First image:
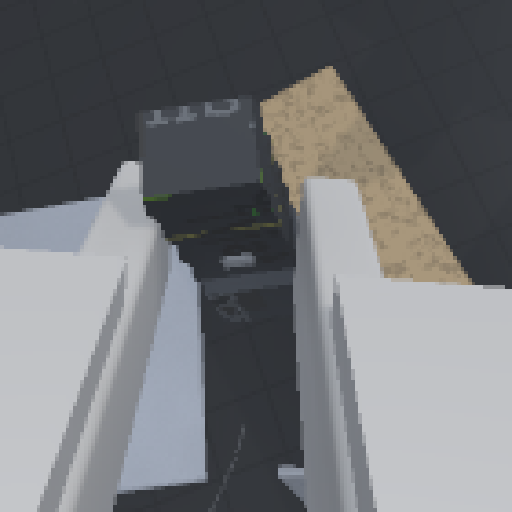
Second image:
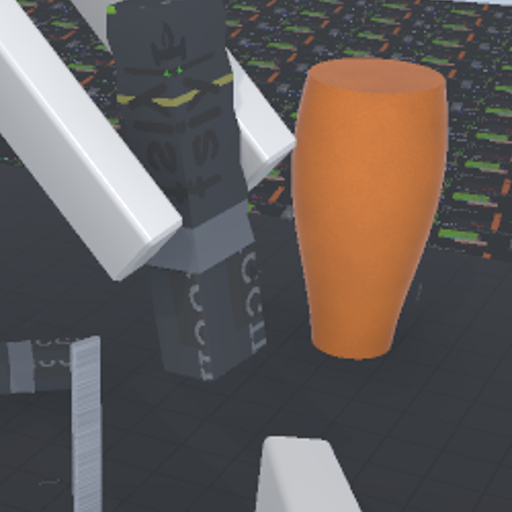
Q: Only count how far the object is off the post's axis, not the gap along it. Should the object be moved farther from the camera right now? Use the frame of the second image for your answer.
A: Yes

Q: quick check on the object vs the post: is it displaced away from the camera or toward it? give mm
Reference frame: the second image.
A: toward the camera, 18.3 mm

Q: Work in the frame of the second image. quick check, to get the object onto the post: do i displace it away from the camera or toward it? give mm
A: away from the camera, 18.3 mm

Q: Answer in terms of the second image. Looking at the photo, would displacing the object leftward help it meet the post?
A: Yes

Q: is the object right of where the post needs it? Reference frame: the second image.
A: yes

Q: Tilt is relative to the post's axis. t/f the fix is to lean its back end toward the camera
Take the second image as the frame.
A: true

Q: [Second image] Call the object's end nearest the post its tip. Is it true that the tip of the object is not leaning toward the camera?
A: No

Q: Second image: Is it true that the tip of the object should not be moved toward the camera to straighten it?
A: Yes

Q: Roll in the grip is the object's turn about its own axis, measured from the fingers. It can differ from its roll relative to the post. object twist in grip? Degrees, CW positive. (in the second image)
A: -10°

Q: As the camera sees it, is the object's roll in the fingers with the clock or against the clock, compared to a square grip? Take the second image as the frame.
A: against the clock

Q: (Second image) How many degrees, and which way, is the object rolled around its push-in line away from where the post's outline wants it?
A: 10° counterclockwise.

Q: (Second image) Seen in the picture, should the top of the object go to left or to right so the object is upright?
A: right

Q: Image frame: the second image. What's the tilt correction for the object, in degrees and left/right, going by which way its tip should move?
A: 10° left
